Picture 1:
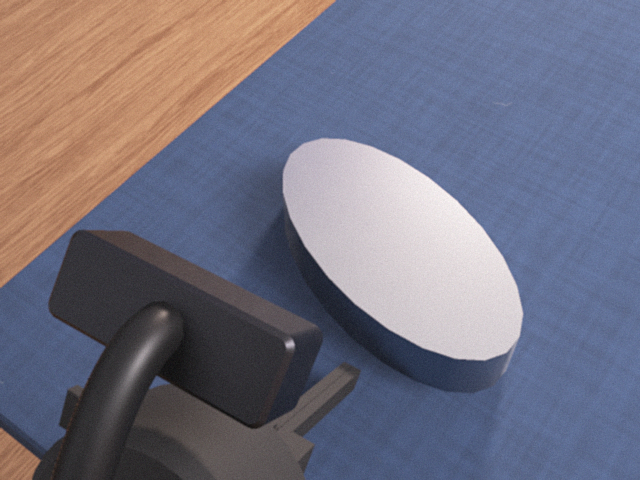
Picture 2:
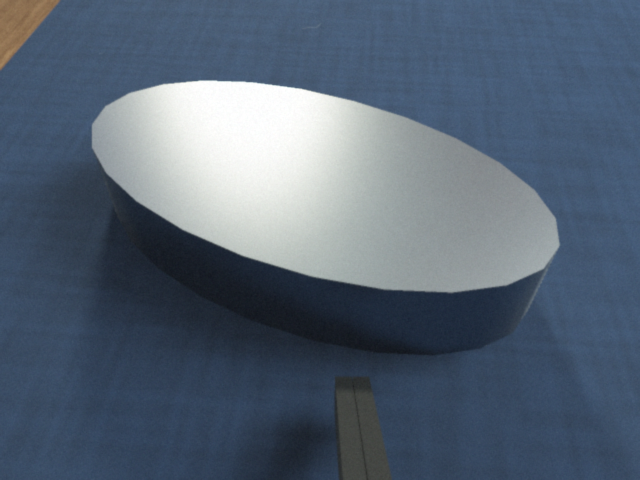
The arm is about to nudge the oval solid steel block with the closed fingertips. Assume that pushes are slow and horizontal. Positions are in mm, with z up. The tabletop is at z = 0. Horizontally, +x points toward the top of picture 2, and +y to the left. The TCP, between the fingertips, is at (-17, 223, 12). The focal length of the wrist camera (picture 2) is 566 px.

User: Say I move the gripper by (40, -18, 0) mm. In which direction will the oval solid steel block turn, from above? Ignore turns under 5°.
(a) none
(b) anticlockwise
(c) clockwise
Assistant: b

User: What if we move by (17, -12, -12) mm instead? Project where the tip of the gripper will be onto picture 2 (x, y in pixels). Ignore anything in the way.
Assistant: (385, 360)

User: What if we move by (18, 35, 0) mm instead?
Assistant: (230, 336)

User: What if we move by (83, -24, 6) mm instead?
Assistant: (410, 177)
